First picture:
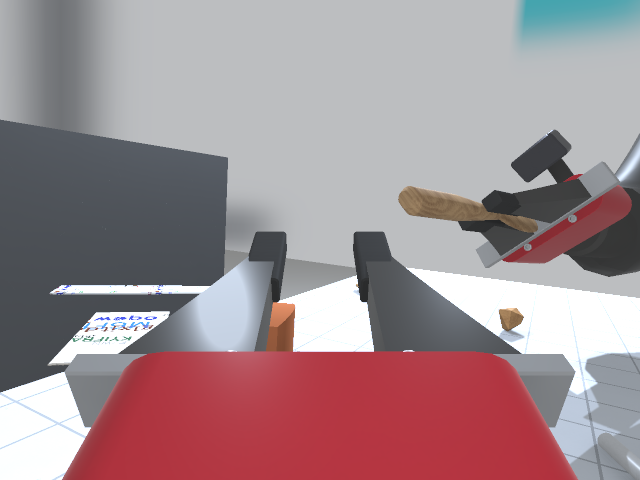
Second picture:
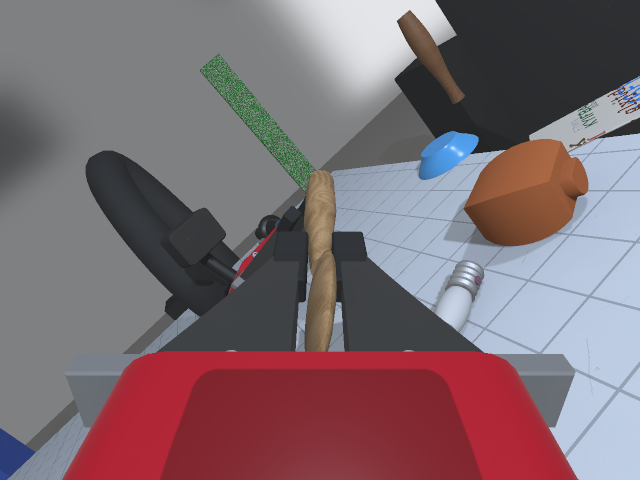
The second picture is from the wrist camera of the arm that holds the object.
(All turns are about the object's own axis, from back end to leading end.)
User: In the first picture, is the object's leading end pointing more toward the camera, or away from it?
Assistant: Toward

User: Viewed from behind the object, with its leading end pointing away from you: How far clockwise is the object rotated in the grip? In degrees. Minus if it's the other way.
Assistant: 13.4
